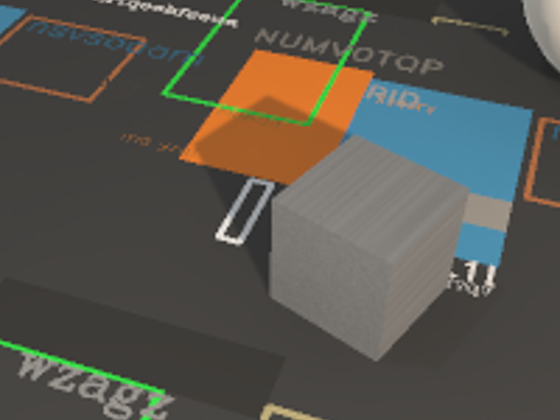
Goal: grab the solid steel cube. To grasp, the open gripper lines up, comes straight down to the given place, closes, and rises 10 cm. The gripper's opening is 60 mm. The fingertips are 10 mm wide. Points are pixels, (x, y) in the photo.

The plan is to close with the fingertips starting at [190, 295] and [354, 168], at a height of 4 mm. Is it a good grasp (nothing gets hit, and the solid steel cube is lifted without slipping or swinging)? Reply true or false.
false
